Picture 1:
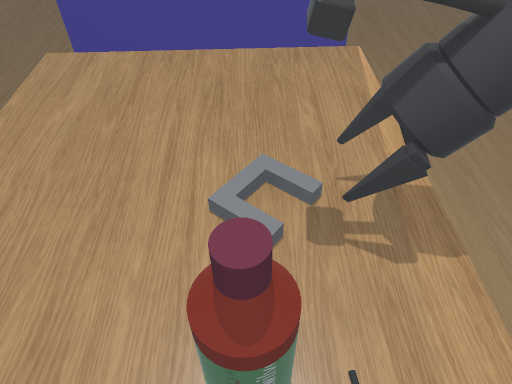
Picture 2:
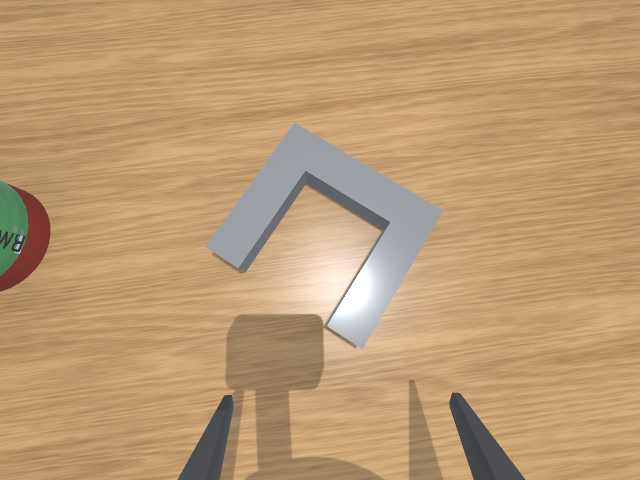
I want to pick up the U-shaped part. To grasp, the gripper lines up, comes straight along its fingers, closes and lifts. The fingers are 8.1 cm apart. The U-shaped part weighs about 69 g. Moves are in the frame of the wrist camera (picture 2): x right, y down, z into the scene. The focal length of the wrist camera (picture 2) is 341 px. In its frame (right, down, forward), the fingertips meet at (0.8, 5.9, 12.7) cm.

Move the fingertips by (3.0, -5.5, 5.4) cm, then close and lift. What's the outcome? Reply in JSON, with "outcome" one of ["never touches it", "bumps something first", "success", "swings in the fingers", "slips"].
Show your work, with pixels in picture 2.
Open fingertips: (315, 248) and (467, 248)
Their height above the table: 0.7 cm
Way in: clear.
The fingers overlap it by 1.7 cm from their tips.
Width at the pads: 3.5 cm
Once gripped, the pads press on it head-on.
Weight: about 69 g
Center of mass: (333, 221)
The pads can hold that.
Answer: {"outcome": "success"}

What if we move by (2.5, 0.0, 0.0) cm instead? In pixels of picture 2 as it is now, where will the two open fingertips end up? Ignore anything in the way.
(299, 400) and (517, 397)

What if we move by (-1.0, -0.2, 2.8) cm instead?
(227, 365) and (405, 364)

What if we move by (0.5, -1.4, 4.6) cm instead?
(266, 329) and (426, 327)

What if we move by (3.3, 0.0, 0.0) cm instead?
(321, 400) and (538, 397)
